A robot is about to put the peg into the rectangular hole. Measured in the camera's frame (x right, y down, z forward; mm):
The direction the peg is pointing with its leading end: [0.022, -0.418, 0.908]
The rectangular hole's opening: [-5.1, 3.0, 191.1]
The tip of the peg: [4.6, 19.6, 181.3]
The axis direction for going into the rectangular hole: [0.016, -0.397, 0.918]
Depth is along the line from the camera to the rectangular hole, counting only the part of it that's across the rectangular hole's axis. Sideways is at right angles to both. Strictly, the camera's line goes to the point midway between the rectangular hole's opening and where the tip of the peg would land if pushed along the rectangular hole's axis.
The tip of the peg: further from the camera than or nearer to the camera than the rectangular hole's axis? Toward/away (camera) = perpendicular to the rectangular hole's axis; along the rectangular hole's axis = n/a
further
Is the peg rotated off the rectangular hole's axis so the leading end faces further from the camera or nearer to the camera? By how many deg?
1° nearer
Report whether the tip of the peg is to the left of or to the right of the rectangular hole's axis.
right
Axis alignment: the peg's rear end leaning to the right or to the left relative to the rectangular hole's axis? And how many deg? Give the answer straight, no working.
0°
